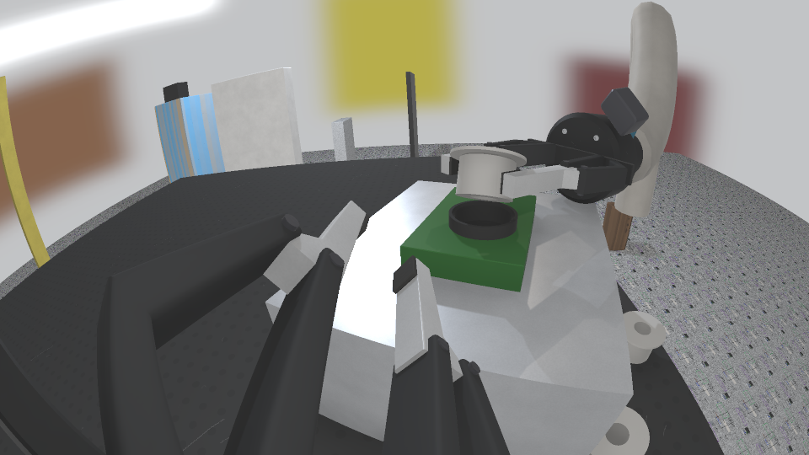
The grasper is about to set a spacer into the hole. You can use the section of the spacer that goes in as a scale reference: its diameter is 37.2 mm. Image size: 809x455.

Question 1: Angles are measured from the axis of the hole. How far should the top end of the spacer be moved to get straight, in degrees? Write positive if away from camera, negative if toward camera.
-26°
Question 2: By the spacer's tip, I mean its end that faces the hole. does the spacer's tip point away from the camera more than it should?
no
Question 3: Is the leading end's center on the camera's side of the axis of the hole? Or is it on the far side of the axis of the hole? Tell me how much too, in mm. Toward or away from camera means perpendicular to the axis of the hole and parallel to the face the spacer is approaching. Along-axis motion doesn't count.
Camera's side, 0.1 mm
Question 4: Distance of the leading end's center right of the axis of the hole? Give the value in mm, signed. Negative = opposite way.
0.1
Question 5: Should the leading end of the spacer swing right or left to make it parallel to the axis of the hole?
Right
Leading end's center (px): [484, 198]
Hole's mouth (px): [483, 212]
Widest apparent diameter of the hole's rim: 58 px
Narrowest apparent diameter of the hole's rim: 23 px
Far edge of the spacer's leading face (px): [482, 200]
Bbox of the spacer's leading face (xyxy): [455, 193, 512, 202]
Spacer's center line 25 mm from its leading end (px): [488, 160]
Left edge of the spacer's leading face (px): [455, 194]
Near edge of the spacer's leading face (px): [485, 195]
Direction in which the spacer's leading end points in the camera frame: [-0.13, 0.99, 0.03]
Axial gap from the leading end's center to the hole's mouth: 10.0 mm
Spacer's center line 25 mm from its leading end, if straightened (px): [485, 160]
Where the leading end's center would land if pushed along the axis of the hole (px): [483, 212]
